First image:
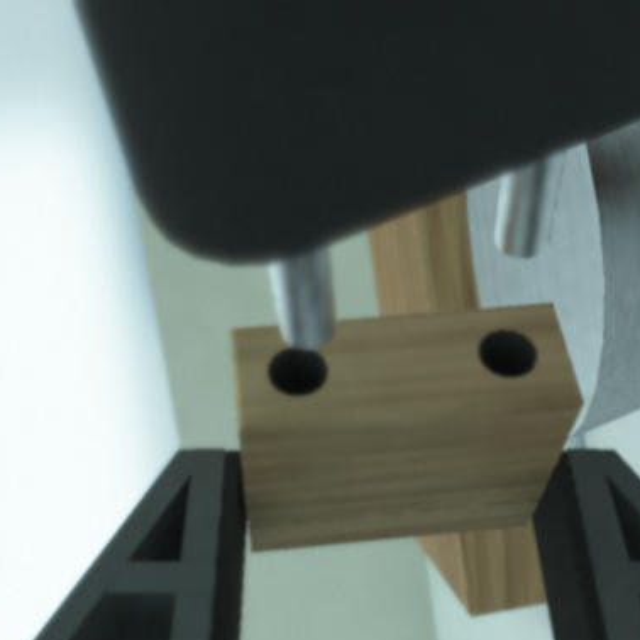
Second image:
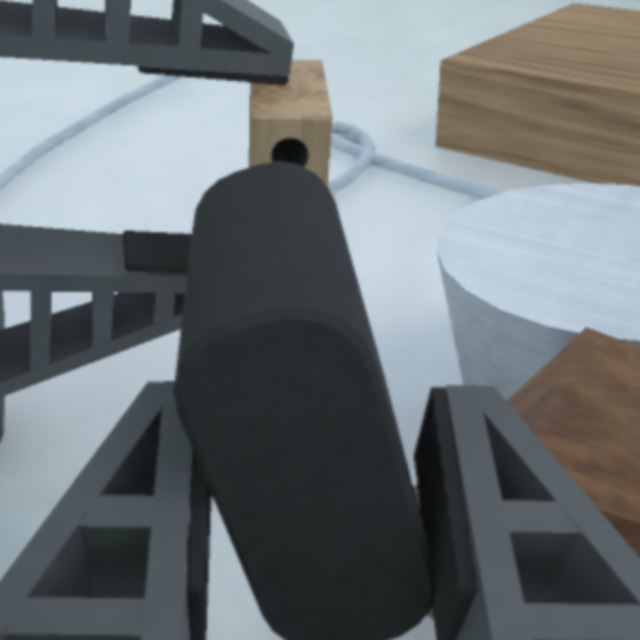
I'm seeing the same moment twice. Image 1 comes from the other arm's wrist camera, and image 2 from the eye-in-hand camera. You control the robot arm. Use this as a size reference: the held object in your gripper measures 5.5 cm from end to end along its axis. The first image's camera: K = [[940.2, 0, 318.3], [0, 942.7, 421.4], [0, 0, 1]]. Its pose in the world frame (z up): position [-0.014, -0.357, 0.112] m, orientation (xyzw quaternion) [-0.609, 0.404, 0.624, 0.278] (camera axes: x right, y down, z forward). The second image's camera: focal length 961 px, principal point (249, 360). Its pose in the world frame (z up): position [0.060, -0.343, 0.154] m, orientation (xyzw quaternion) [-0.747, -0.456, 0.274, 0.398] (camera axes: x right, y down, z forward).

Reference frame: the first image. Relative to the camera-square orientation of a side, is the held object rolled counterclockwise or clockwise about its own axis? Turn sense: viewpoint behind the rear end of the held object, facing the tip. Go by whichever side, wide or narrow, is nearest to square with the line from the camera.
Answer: Counterclockwise

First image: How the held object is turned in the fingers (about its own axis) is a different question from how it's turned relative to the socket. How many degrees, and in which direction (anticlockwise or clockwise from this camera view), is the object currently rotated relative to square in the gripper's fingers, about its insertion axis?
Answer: 18°, anticlockwise

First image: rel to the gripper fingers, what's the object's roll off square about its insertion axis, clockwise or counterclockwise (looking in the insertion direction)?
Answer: counterclockwise

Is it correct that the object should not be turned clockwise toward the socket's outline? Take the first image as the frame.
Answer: No

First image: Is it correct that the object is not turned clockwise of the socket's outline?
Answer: Yes

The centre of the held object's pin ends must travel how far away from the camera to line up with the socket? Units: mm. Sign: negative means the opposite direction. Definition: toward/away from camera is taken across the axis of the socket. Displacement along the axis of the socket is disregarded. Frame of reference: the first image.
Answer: 0.2

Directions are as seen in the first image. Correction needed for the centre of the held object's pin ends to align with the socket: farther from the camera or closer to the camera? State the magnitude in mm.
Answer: 0.2 mm farther
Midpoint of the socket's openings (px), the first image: (403, 362)
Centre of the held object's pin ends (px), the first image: (417, 285)
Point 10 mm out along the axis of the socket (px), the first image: (415, 288)
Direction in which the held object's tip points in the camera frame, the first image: [0.08, 0.53, 0.84]
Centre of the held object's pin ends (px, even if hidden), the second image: (287, 253)
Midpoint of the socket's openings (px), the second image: (287, 217)
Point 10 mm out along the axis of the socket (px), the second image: (289, 250)
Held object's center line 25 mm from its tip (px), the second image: (296, 340)
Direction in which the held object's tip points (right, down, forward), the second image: [-0.01, -0.49, 0.87]
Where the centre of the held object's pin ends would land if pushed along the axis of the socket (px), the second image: (285, 217)
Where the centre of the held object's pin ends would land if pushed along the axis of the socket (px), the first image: (404, 364)
